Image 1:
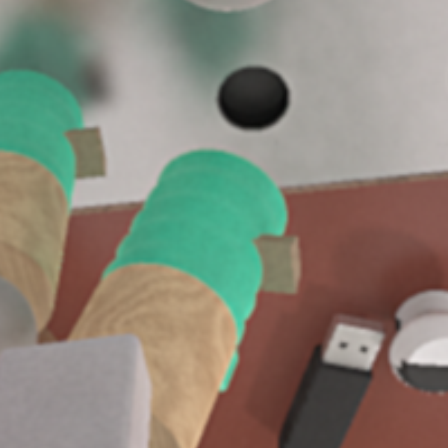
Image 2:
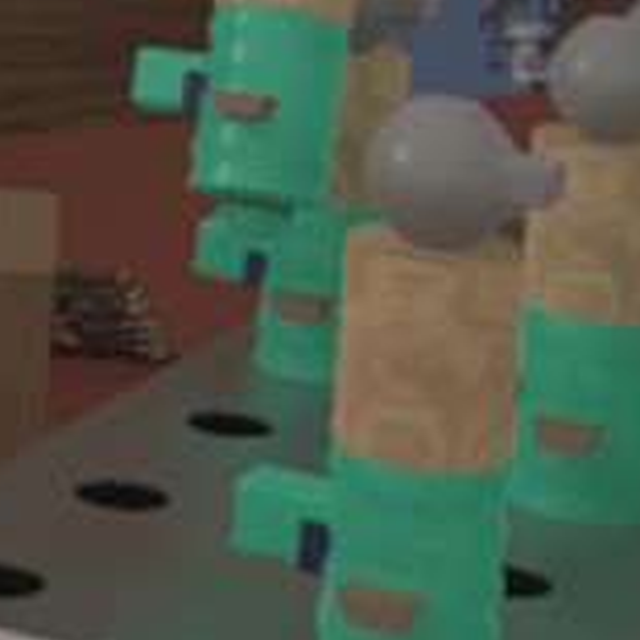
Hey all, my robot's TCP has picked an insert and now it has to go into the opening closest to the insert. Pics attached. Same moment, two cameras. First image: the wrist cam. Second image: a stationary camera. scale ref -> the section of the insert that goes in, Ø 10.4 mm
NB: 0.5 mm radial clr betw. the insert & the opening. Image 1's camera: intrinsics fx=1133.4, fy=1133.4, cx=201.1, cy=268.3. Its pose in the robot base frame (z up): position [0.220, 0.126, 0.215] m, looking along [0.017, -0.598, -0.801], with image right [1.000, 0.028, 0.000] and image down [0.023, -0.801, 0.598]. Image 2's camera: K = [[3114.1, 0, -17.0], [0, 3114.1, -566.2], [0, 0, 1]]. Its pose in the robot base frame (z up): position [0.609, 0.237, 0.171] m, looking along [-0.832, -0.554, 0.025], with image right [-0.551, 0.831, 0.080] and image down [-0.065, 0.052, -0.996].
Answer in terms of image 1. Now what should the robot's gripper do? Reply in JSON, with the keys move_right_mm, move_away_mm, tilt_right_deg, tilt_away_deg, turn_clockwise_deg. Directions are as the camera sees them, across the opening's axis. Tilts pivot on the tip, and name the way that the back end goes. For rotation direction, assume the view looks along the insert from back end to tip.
{"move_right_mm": 4.3, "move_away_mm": -0.6, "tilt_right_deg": 17, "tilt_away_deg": -3, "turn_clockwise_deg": 0}
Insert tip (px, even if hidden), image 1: [230, 184]
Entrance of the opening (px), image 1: [253, 99]
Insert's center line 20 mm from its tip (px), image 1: [188, 271]
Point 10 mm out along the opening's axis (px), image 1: [255, 129]
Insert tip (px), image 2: [252, 236]
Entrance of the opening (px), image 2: [229, 424]
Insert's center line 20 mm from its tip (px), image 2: [272, 90]
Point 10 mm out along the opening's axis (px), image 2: [235, 350]
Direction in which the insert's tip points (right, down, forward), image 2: [-0.17, 0.93, -0.31]
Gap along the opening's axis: 24.7 mm
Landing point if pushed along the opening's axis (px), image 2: [238, 416]
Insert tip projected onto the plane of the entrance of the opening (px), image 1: [227, 103]

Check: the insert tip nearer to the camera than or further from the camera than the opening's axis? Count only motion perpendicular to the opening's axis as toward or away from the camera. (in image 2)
Further

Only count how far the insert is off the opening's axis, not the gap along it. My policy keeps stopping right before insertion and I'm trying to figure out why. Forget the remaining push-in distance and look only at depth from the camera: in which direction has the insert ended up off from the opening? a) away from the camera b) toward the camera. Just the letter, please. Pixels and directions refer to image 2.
a

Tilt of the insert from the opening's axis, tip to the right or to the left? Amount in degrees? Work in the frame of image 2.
3° left

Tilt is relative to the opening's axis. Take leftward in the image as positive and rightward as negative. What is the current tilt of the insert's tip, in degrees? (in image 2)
3°
